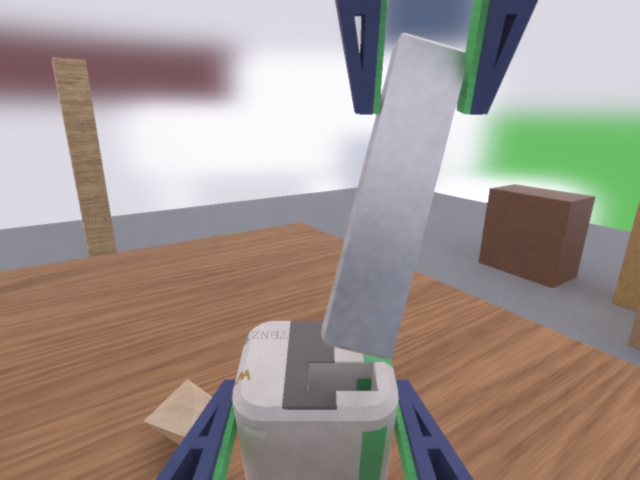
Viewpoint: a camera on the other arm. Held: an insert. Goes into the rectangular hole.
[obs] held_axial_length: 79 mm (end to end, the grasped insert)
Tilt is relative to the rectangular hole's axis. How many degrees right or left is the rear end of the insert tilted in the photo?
11° right.

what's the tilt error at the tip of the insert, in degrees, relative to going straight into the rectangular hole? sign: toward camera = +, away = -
+30°

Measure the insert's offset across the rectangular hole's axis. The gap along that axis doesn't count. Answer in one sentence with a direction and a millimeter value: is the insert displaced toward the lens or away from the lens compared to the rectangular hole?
It is displaced 0.6 mm away from the lens.

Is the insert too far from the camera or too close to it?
Too far from the camera, by 0.6 mm.

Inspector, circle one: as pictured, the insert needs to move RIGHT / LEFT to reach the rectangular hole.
Left
